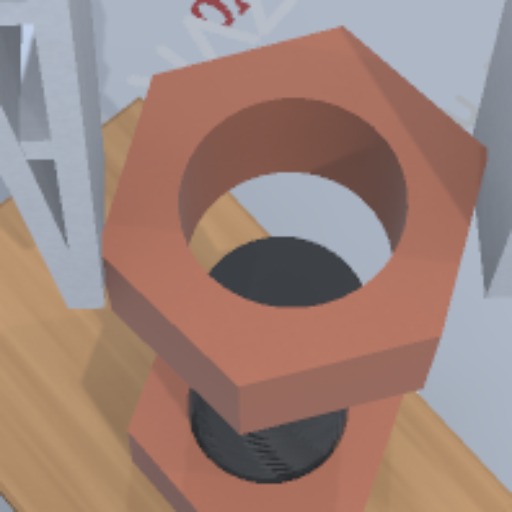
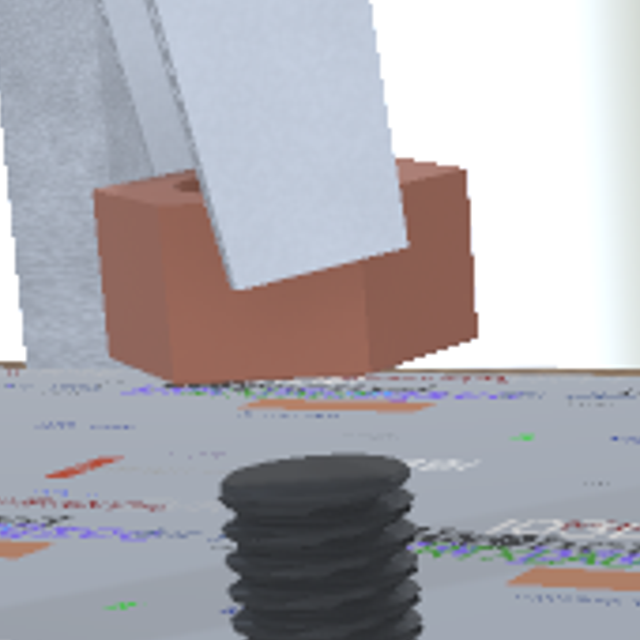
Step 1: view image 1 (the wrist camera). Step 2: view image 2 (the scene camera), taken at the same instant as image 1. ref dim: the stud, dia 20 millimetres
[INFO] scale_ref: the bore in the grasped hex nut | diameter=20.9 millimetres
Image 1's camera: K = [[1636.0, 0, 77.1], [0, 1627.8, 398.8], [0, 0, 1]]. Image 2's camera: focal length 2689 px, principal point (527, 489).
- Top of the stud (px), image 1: (282, 316)
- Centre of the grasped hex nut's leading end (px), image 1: (288, 266)
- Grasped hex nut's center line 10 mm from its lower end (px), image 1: (290, 229)
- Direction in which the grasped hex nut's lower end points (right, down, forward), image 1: [0.10, 0.28, 0.96]
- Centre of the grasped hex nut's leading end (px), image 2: (293, 349)
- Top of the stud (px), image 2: (314, 471)
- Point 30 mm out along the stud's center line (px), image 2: (289, 172)
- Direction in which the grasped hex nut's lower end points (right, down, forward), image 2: [0.06, 0.97, 0.23]
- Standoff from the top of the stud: 12 mm
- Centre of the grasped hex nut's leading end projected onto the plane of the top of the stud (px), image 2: (303, 472)
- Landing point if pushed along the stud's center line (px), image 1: (282, 306)
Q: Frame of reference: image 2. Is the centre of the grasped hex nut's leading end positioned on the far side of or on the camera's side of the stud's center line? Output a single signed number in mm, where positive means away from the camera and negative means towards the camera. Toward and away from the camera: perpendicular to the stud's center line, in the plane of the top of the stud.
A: 0
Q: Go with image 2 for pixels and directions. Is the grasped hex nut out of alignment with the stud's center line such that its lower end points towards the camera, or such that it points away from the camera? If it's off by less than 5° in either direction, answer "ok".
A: ok
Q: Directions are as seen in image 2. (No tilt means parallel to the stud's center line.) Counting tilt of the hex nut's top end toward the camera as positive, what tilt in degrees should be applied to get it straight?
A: -2°
